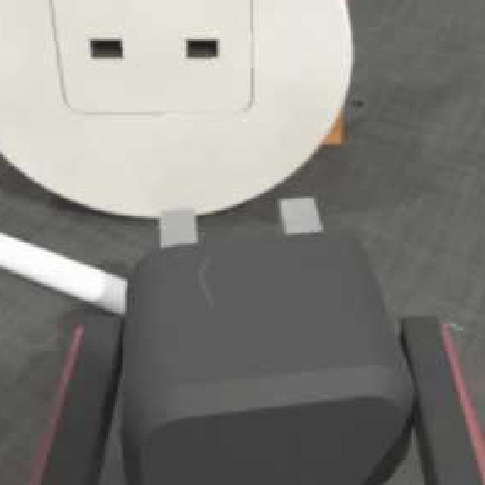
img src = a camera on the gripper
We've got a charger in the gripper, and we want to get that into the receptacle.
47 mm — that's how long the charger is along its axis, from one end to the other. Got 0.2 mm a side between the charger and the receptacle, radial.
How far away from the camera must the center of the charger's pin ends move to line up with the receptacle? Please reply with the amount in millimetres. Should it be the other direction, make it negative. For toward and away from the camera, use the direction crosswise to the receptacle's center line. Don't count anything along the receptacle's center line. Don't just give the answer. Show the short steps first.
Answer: Tip at (237, 210), receptacle at (154, 48)
Gap along the axis ≈ 42.6 mm
Pushed straight in, it lands at (242, 86)
Its miss has a component of 25.7 px farther from the camera
Scale that way ≈ 3.69 px/mm
Offset = 25.7 / 3.69 = 7.0 mm
Answer: -7.0
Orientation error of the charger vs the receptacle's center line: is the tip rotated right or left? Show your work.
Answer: Tip at (237, 210)
30 mm back along its center line: (257, 346)
If it were straight, that would be at (231, 347)
The difference has a component of 25.8 px right
At about 6.61 px/mm, that's 25.8 / 6.61 = 3.9 mm
Its back end leans asin(3.9 / 30) = 7° that way, so its tip points left
Answer: Left
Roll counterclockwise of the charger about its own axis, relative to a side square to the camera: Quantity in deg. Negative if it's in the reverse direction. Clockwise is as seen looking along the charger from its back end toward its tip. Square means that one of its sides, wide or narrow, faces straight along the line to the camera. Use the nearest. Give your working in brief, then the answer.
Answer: Across its tip, its midline runs from (160, 217) to (312, 203)
Square to the camera, that would run from (161, 223) to (312, 198)
So it's rolled about 6° clockwise
Answer: -6
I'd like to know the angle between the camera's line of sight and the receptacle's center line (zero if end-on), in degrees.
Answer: 31 degrees
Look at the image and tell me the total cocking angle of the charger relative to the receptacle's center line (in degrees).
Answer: 8 degrees
